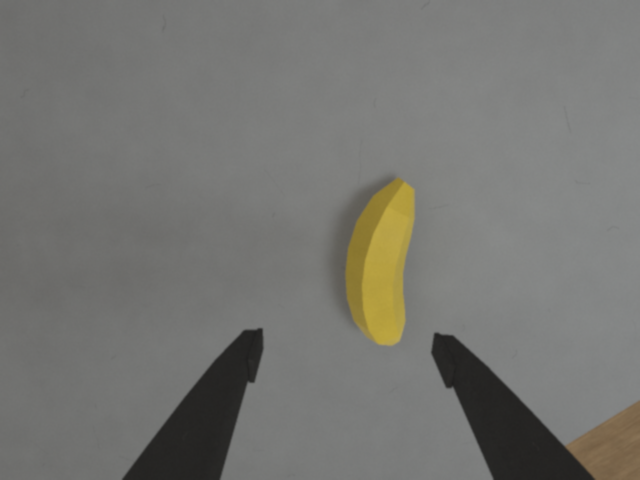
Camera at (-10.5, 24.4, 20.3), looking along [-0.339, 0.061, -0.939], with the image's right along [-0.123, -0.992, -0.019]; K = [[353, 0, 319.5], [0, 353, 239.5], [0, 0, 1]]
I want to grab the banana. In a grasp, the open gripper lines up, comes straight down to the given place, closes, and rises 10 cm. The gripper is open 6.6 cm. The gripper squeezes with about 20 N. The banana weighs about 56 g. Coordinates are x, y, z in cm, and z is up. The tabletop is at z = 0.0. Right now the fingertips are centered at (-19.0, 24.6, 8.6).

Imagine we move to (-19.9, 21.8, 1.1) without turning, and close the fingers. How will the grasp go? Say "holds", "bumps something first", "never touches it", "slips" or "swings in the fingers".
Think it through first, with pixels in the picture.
Open fingertips: (333, 269) and (444, 271)
Their height above the table: 1.1 cm
Way in: clear.
The fingers overlap it by 1.8 cm from their tips.
Width at the pads: 3.4 cm
Once gripped, the pads press on it head-on.
Weight: about 56 g
Center of mass: (379, 273), 0.4 cm horizontally from the middle of where it's gripped
The pads can hold that.
Answer: holds

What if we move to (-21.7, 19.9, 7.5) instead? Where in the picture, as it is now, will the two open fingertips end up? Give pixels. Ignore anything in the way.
(384, 363) and (535, 367)

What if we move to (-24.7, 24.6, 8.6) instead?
(286, 444) and (434, 449)
